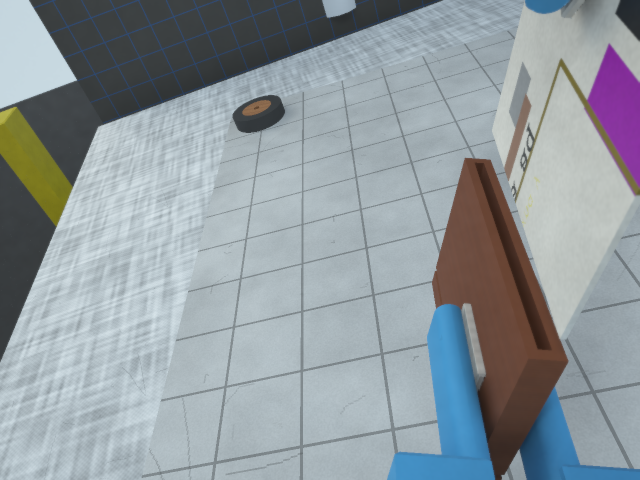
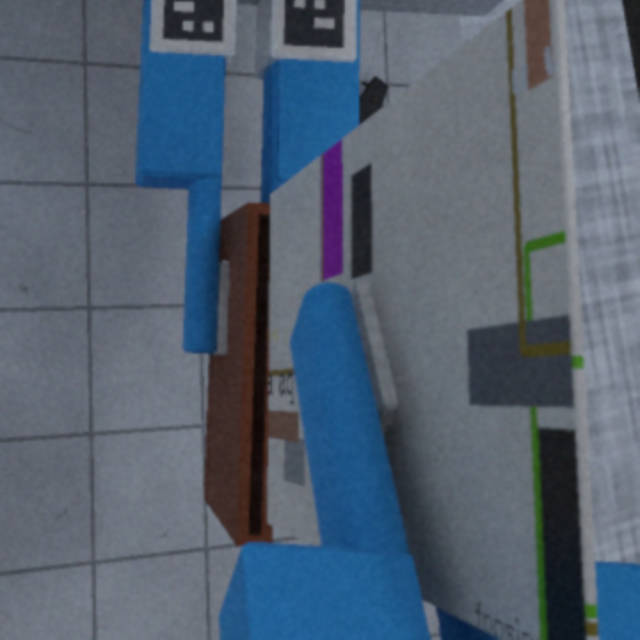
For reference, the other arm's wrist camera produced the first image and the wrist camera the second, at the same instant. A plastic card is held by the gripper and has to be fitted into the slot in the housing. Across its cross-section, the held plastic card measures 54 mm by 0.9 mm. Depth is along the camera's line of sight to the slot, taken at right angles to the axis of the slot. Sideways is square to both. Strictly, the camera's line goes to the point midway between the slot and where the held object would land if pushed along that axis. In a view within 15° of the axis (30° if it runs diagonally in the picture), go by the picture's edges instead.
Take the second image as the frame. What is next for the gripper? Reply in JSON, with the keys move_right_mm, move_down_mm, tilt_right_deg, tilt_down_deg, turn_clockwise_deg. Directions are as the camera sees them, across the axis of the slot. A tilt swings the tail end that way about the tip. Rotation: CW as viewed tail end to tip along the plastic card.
{"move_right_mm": -0.4, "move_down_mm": 3.5, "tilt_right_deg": -4, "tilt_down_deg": 5, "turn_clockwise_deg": 0}

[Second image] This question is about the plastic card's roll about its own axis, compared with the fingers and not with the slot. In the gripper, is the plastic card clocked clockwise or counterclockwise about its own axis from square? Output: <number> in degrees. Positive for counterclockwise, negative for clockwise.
0

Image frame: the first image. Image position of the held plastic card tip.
(521,214)

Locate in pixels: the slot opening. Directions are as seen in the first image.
(505,237)

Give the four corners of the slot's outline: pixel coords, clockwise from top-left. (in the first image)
(474,162), (484,163), (552,349), (537,348)

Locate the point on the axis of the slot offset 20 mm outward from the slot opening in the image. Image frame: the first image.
(537,146)

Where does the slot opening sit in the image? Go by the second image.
(260,371)

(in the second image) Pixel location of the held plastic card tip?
(271,353)

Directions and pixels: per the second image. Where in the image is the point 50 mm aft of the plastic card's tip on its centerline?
(390,334)

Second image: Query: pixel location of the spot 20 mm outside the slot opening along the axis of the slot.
(285,380)

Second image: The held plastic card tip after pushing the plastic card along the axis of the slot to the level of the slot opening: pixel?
(261,351)

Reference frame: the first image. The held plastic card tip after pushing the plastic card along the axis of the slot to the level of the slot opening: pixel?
(508,248)

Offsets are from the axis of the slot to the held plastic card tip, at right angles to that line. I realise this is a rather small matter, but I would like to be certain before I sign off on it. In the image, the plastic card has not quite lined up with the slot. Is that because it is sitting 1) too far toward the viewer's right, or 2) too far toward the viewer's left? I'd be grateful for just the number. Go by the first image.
1

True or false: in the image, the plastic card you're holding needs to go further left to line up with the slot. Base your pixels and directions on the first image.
True
